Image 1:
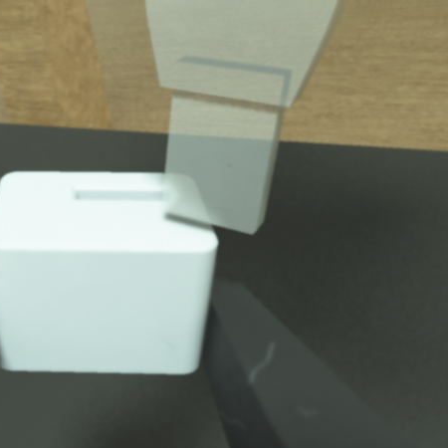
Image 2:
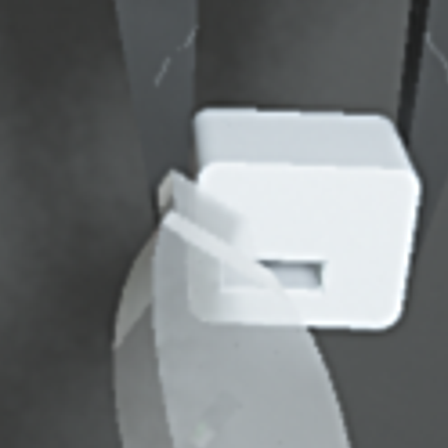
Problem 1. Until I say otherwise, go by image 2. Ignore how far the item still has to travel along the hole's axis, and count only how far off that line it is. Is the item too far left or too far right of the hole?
left

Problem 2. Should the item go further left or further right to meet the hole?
right

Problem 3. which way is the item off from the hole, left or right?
left

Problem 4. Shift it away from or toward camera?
Away

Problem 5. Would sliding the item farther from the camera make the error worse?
No

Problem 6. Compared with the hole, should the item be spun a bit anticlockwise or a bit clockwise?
anticlockwise

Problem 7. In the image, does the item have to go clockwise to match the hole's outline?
No.

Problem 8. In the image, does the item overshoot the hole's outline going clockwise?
Yes.
